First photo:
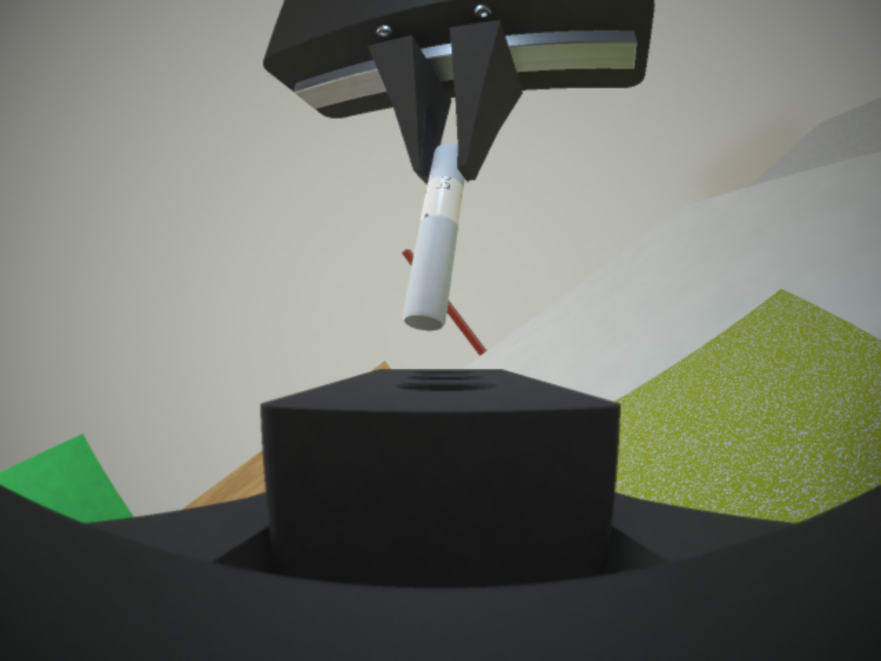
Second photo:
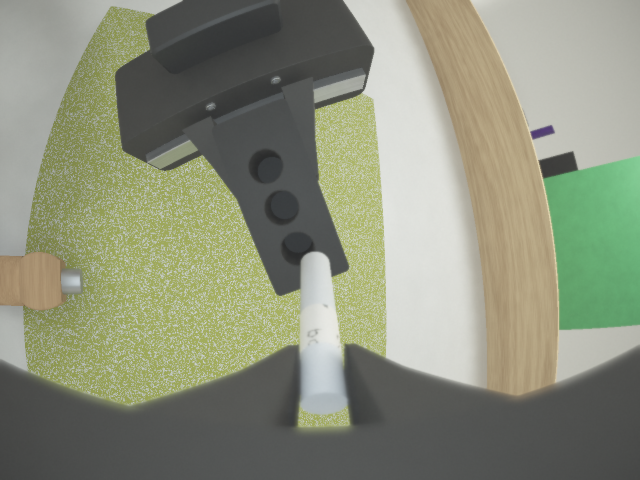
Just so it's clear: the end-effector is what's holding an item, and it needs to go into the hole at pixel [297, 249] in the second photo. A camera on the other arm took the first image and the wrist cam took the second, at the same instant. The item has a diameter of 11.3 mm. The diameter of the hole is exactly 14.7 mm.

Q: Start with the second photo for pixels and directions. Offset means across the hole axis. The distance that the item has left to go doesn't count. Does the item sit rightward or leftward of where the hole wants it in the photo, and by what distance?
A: Rightward, 6.9 mm
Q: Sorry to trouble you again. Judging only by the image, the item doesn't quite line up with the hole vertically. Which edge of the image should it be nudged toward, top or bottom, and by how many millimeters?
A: Top, 3.1 mm
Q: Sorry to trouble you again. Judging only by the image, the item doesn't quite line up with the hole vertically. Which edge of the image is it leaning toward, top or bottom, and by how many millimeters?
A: Bottom, 3.1 mm
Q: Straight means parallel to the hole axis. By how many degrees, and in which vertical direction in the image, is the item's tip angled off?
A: 20° up
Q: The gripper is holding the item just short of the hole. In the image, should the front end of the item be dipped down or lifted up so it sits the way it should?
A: down
